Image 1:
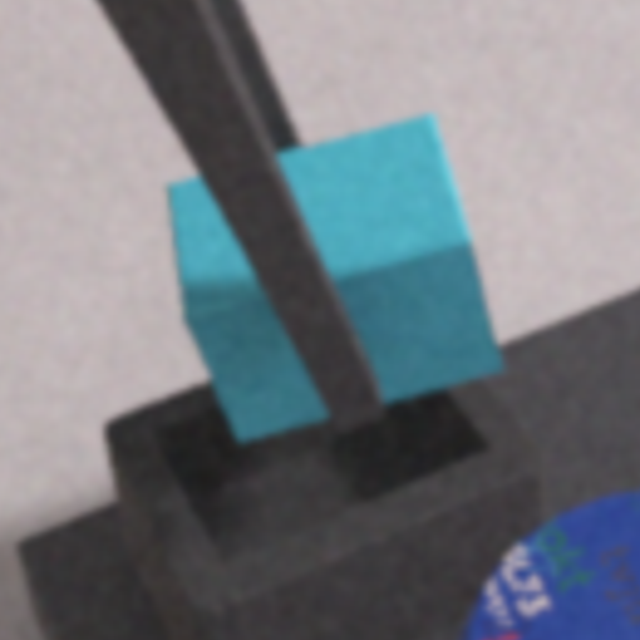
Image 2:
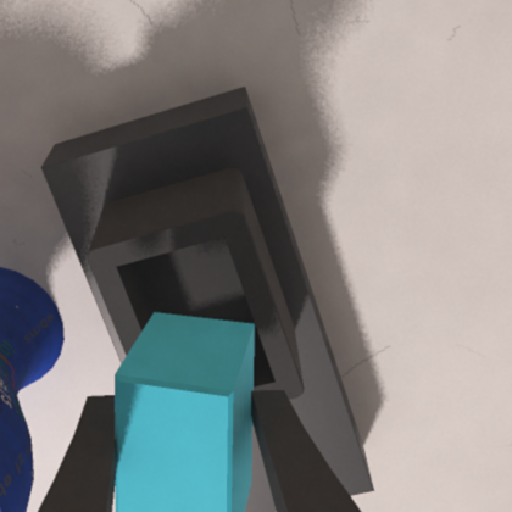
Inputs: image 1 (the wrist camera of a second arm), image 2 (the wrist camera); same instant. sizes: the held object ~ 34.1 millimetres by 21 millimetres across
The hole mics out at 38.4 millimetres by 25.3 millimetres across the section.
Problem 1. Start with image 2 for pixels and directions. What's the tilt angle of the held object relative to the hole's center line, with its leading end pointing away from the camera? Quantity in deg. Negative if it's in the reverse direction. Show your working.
Leading end at [203, 394]
20 mm back along its center line: [181, 451]
If it were straight, that would be at [201, 469]
The difference has a component of 13.9 px closer to the camera
At about 4.47 px/mm, that's 13.9 / 4.47 = 3.1 mm
Its tail end leans asin(3.1 / 20) = 9° that way, so its leading end points farther from the camera
Answer: 9
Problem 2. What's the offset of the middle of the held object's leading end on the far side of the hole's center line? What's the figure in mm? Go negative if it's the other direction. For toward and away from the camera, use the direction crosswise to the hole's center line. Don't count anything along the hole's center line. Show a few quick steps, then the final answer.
Image 2: leading end at [203, 394], hole at [197, 325]
Image 1: leading end at [357, 341], hole at [318, 440]
Let g be the gap along the axis, d the offset away from image 2's camera, and s the offset to the right in image 2
s ≈ 2.0 mm
In image 2 it looks 13.6 mm out along the axis: 0.56 g + 0.83 d - 0.01 s = 13.6
In image 1 it looks 6.4 mm across the axis (right is positive): 1.0 d - 0.01 s = 6.4
Solving: g = 14.8 mm, d = 6.4 mm
Answer: 6.4
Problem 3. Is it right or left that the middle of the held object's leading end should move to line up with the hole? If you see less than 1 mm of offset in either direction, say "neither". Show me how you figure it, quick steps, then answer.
Leading end at [203, 394], hole at [197, 325]
Gap along the axis ≈ 14.8 mm
Pushed straight in, it lands at [204, 350]
Its miss has a component of 8.6 px right
Scale that way ≈ 4.42 px/mm
Offset = 8.6 / 4.42 = 1.9 mm
Answer: Left
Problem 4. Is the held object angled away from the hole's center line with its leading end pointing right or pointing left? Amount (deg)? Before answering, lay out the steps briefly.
Leading end at [203, 394]
20 mm back along its center line: [181, 451]
If it were straight, that would be at [201, 469]
The difference has a component of 20.4 px left
At about 5.47 px/mm, that's 20.4 / 5.47 = 3.7 mm
Its tail end leans asin(3.7 / 20) = 11° that way, so its leading end points right
Answer: 11 degrees right
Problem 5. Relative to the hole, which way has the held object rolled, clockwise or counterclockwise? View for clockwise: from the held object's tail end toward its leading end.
Clockwise
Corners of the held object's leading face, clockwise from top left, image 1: [227, 315], [462, 251], [497, 370], [245, 438]
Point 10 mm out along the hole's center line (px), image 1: [312, 385]
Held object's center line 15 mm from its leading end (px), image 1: [333, 272]
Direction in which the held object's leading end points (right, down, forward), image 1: [0.20, 0.69, 0.70]
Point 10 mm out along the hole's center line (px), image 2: [195, 353]
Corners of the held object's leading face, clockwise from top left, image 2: [158, 314], [251, 325], [248, 475], [158, 459]
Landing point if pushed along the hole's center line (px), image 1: [364, 423]
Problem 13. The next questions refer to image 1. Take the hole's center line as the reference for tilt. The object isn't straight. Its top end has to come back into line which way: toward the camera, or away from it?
away
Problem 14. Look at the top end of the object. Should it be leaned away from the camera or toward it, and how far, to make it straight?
Away from the camera, 11 degrees
